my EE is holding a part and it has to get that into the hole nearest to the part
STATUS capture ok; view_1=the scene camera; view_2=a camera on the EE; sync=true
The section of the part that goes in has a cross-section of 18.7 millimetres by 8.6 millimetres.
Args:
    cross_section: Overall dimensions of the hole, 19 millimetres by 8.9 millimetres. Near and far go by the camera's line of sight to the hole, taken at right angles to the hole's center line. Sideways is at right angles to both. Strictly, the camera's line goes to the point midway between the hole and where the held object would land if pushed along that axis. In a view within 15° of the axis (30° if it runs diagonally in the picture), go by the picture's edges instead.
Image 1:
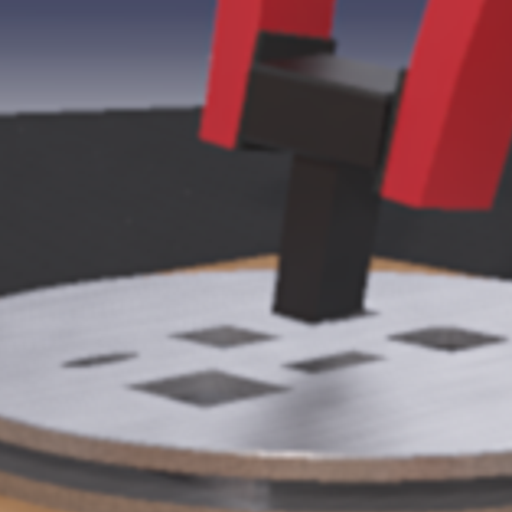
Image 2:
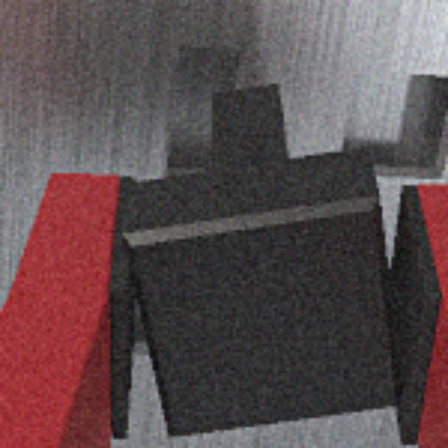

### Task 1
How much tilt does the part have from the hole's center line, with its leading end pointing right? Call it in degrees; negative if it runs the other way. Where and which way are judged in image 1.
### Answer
-7
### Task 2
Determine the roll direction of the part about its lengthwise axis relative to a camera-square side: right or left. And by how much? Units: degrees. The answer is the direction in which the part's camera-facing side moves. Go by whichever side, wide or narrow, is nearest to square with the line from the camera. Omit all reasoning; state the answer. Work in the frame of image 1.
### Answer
left, 27°
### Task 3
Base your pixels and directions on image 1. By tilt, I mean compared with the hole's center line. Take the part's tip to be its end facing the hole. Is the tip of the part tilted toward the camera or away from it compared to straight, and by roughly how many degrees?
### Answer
Away from the camera, 4°
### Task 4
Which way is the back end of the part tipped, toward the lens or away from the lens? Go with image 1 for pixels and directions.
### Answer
Toward the lens
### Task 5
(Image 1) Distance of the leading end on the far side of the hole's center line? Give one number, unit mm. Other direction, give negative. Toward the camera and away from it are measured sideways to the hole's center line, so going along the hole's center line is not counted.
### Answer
5.5
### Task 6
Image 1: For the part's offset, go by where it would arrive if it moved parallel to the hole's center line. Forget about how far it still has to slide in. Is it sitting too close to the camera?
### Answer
No
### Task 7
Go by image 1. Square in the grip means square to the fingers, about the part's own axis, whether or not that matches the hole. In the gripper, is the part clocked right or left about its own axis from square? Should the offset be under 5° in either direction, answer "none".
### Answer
right
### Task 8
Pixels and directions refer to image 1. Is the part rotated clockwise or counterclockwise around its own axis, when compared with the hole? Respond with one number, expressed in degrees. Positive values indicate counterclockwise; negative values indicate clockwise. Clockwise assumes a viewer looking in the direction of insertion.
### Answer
16
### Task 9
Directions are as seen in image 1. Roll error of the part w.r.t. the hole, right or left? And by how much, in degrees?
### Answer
right, 16°
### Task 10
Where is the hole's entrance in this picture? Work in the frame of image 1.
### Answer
[334, 362]
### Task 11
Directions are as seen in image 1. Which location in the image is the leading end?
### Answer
[317, 311]
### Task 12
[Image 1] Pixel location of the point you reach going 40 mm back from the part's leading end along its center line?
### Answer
[352, 83]
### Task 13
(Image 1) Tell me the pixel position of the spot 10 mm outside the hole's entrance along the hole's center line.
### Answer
[334, 304]
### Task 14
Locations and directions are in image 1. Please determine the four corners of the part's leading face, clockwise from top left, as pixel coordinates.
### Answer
[269, 314], [321, 297], [364, 309], [313, 327]
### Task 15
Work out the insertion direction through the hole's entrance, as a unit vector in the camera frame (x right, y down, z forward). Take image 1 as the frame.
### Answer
[-0.01, 0.98, 0.18]
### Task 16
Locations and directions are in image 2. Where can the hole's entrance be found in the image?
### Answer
[205, 115]
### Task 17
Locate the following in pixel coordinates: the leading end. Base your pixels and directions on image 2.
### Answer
[256, 153]
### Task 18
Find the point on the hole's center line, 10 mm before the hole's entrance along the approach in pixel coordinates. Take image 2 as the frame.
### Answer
[216, 145]
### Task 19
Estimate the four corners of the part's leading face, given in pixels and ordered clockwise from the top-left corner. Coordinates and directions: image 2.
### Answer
[211, 93], [278, 83], [298, 210], [235, 220]
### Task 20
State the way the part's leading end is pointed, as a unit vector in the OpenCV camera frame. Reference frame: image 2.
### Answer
[-0.01, -0.51, 0.86]
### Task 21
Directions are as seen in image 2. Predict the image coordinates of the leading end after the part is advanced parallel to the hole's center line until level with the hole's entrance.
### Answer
[246, 131]
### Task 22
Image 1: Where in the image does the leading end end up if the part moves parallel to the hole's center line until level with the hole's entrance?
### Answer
[317, 354]
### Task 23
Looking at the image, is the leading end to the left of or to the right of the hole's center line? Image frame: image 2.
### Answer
right
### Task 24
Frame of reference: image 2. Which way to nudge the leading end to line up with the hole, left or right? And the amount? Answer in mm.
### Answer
left, 4.4 mm
